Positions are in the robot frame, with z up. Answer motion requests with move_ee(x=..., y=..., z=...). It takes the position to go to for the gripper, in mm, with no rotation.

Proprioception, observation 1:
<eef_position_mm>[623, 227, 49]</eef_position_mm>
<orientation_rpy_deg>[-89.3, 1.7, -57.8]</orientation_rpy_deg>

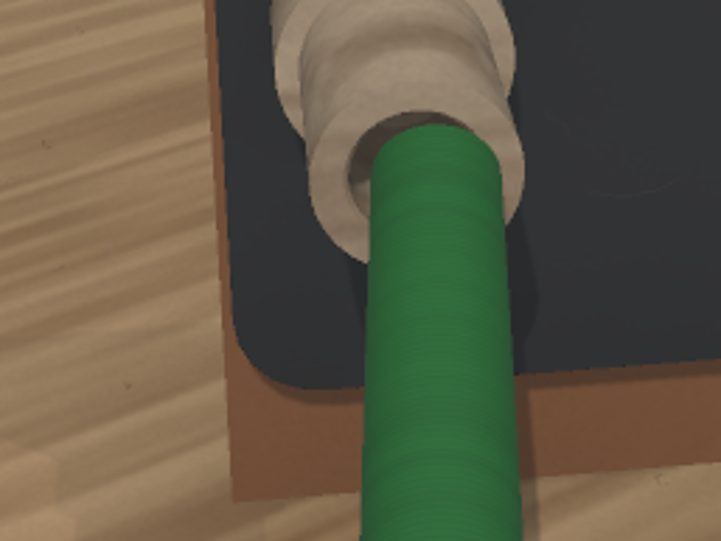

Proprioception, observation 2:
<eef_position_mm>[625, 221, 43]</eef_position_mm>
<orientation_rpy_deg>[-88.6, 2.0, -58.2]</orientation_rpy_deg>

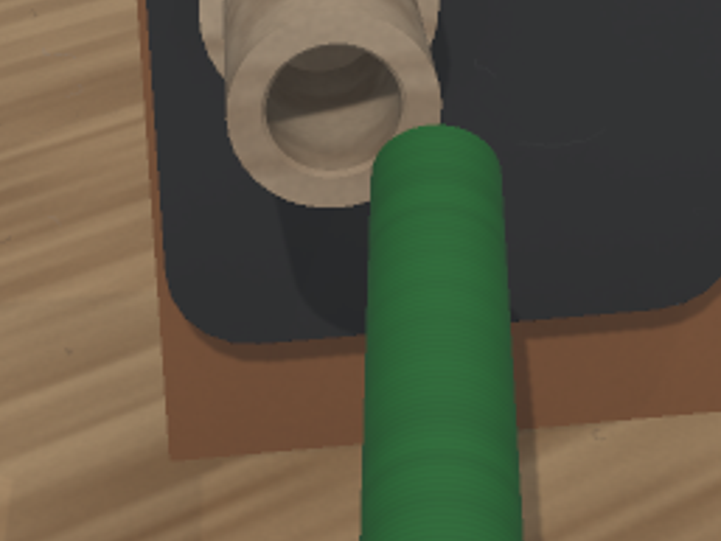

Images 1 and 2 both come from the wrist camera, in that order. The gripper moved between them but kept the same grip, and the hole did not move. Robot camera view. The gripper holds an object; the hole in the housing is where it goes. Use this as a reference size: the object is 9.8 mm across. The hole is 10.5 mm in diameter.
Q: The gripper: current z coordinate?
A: 43 mm

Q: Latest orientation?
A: [-88.6, 2.0, -58.2]

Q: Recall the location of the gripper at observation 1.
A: [623, 227, 49]
